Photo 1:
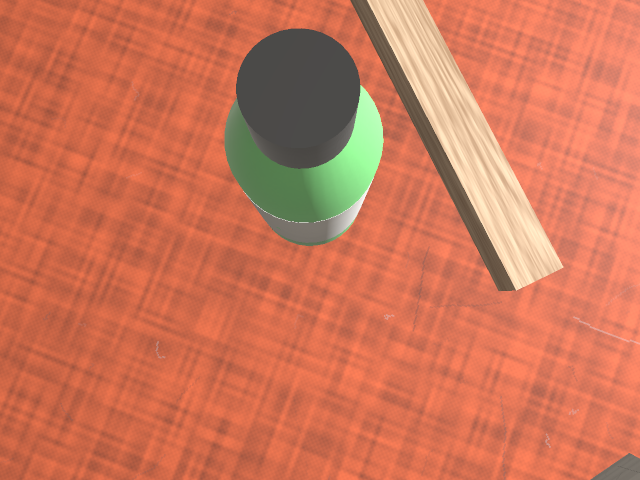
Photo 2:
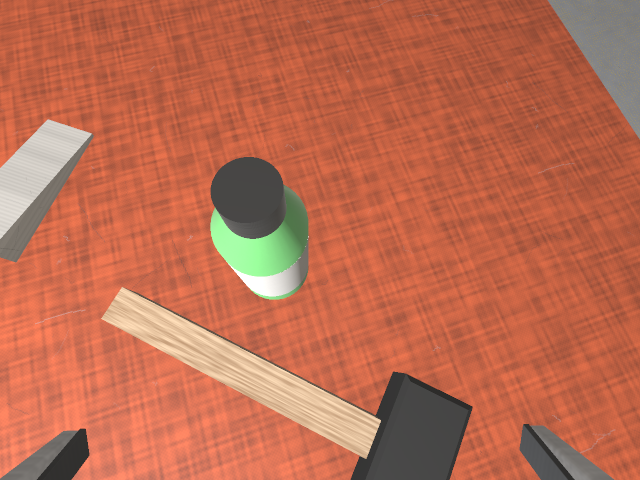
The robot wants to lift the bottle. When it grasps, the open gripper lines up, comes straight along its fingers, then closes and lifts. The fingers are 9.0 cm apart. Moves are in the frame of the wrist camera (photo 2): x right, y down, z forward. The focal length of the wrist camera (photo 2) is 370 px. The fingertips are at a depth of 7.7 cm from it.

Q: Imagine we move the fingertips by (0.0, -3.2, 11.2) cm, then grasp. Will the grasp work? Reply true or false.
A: false

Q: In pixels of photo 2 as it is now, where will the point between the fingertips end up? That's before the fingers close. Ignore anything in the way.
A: (316, 259)

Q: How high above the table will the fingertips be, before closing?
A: 7.4 cm
